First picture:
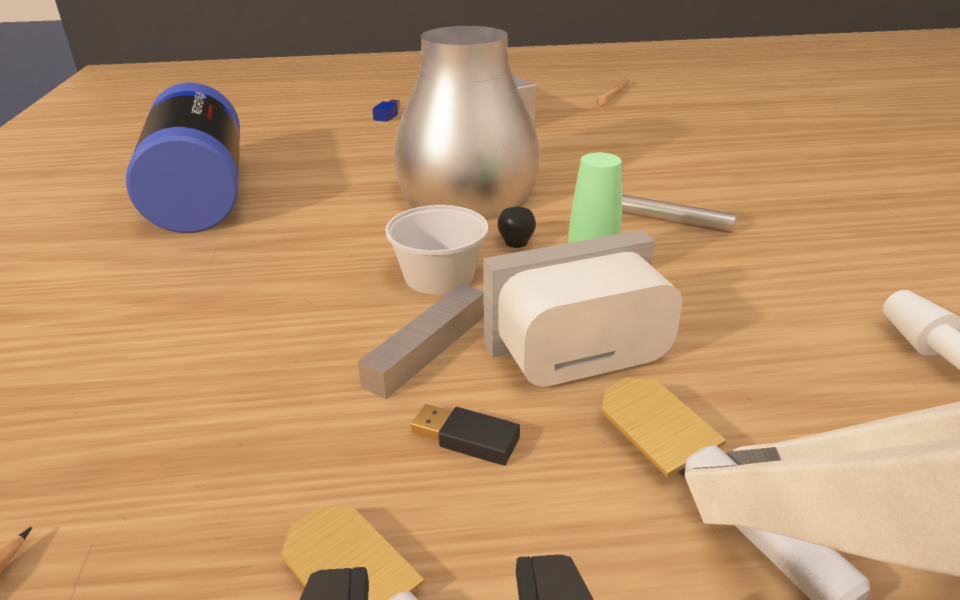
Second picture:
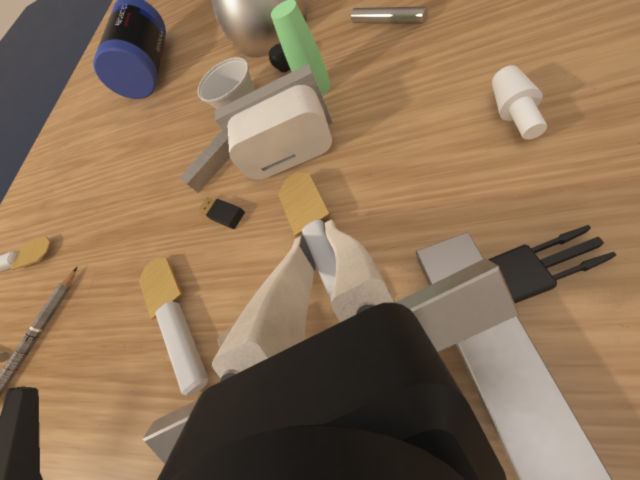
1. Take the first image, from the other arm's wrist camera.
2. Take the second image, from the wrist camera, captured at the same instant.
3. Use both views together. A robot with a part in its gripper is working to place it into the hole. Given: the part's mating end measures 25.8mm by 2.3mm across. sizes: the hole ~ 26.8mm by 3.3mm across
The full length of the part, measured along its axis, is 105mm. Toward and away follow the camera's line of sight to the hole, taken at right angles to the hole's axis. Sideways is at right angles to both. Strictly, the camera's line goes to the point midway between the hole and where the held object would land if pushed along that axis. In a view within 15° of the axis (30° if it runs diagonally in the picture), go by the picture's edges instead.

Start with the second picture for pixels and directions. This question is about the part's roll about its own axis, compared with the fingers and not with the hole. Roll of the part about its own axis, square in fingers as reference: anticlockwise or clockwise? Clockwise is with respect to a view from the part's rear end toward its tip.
Anticlockwise

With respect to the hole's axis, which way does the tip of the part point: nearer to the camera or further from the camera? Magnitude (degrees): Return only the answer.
Further, 2 degrees

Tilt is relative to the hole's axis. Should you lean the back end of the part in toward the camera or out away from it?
away

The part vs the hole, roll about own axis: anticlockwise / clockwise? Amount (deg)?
Anticlockwise, 6 degrees

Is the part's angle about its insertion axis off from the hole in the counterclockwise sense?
Yes.

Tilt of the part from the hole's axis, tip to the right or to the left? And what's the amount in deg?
Left, 10 degrees

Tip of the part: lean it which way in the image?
Right

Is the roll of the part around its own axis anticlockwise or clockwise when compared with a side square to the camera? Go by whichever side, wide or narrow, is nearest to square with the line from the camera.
Anticlockwise

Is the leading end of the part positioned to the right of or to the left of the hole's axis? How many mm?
Right, 6.5 mm

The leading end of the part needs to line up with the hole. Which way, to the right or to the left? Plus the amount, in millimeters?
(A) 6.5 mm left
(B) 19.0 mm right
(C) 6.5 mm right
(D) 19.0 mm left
A
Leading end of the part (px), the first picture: (616, 383)
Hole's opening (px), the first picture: (585, 360)
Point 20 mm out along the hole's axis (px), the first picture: (609, 391)
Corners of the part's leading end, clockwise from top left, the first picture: (606, 387), (626, 377), (626, 379), (606, 389)
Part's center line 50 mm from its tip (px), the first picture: (710, 470)
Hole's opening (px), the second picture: (278, 163)
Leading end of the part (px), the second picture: (290, 176)
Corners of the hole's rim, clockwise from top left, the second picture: (261, 168), (294, 154), (296, 157), (263, 171)
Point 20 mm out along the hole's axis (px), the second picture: (282, 184)
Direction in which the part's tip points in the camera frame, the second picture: [-0.35, -0.79, 0.50]
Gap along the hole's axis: 14.4 mm
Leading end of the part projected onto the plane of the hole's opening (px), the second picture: (287, 161)
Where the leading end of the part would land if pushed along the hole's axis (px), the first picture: (598, 361)
